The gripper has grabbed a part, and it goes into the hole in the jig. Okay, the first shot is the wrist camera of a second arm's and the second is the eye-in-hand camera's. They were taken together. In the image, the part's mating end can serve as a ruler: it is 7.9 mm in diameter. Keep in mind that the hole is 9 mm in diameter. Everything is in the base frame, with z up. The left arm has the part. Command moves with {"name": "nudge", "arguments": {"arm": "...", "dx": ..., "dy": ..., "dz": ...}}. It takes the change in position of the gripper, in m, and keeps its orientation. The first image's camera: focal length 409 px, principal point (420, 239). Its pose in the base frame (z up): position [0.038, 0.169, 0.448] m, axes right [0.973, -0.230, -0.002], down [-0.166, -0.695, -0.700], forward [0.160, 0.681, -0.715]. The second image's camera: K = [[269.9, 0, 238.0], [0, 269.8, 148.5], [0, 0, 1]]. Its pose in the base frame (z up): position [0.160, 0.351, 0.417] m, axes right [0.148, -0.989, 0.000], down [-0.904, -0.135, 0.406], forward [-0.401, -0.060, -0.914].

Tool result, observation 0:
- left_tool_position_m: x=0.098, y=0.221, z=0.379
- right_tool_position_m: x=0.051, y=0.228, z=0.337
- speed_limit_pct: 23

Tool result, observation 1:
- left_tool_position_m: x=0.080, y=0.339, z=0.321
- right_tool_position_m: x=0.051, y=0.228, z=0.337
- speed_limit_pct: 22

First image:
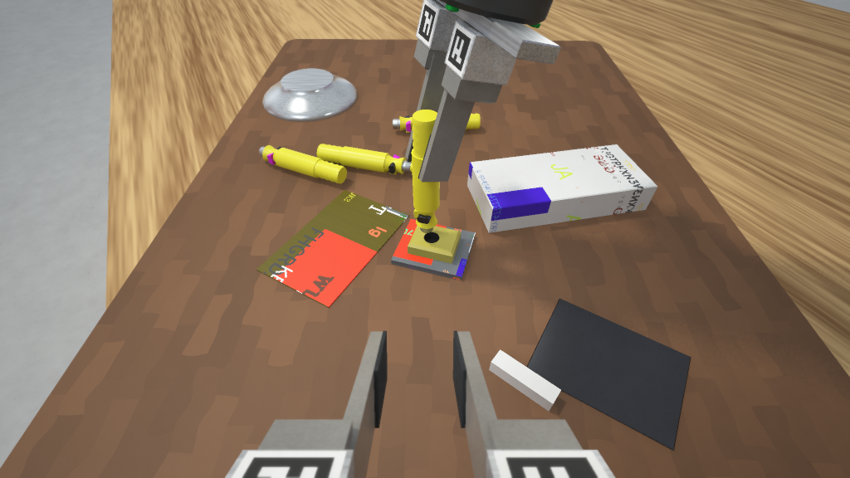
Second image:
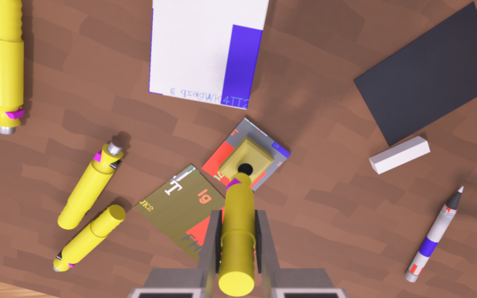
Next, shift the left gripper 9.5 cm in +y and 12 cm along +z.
{"name": "nudge", "arguments": {"arm": "left", "dx": 0.000, "dy": 0.095, "dz": 0.120}}
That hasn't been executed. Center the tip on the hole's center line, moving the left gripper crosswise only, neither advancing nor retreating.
{"name": "nudge", "arguments": {"arm": "left", "dx": 0.002, "dy": -0.003, "dz": 0.000}}
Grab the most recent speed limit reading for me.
22%
